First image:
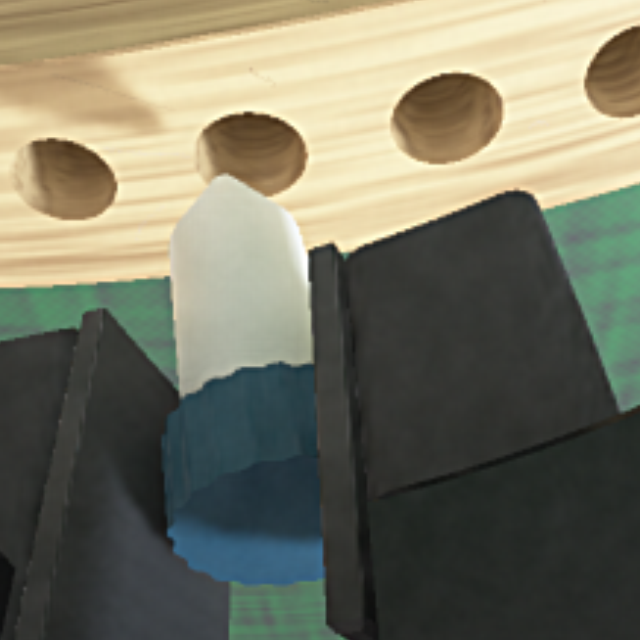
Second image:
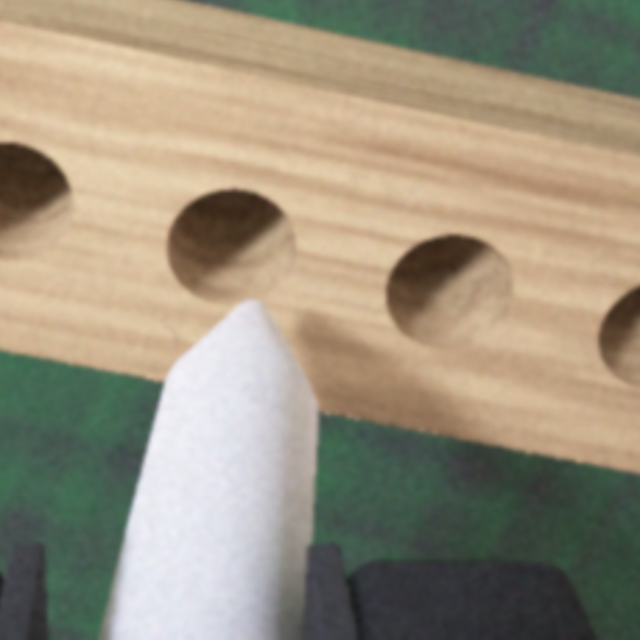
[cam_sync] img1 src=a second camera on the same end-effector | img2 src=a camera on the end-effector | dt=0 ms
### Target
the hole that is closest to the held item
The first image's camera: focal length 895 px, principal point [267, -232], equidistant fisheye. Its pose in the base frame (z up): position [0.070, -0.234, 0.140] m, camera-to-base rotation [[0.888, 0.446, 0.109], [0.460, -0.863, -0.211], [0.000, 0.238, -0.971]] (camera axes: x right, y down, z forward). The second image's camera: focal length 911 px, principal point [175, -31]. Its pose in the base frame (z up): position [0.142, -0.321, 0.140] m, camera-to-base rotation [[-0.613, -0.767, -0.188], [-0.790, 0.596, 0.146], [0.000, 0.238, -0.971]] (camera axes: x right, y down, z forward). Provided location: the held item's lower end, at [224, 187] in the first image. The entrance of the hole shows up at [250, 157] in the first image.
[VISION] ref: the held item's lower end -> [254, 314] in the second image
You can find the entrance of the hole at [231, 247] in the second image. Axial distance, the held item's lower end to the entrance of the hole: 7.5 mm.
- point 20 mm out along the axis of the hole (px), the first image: [247, 278]
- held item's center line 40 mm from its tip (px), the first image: [276, 459]
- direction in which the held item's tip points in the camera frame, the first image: [-0.13, -0.09, 0.99]
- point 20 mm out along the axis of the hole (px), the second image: [246, 379]
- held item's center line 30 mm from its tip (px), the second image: [206, 621]
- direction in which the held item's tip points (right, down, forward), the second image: [0.18, -0.31, 0.93]
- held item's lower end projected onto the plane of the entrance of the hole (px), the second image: [248, 270]
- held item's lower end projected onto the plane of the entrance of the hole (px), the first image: [226, 146]
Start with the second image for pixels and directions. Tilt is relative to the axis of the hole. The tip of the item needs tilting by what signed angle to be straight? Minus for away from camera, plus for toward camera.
-3°
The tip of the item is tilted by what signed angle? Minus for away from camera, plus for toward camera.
+3°
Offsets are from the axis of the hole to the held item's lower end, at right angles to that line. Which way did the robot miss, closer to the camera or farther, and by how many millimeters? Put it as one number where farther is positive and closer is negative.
+3 mm
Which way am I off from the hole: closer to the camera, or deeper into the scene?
Deeper into the scene.
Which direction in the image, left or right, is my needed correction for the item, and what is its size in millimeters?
Left, 1 mm
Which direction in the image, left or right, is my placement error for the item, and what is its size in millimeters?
Right, 1 mm
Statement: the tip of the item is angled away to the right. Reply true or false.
true
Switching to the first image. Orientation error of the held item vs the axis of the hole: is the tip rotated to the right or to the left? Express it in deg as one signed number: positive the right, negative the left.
-7
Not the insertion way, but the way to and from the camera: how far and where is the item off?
1 mm too close to the camera
